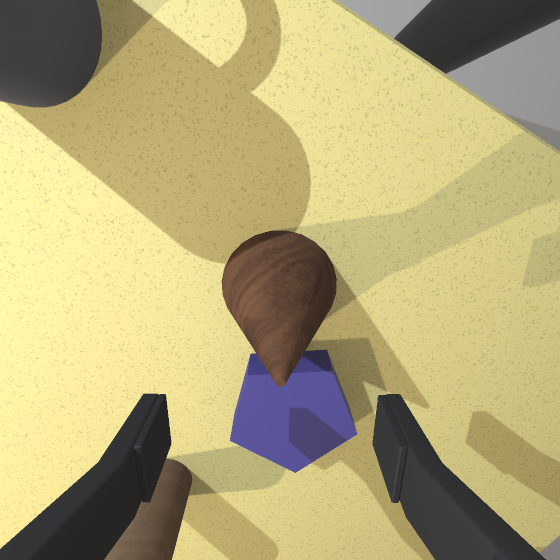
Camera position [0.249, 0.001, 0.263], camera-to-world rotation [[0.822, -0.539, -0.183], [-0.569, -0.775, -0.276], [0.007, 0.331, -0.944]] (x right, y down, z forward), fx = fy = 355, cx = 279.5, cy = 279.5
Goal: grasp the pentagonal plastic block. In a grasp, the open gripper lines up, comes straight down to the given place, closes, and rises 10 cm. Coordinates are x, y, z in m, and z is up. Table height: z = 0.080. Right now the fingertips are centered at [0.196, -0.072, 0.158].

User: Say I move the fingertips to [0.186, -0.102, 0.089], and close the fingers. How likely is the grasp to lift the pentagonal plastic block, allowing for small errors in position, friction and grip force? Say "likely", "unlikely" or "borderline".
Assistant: likely
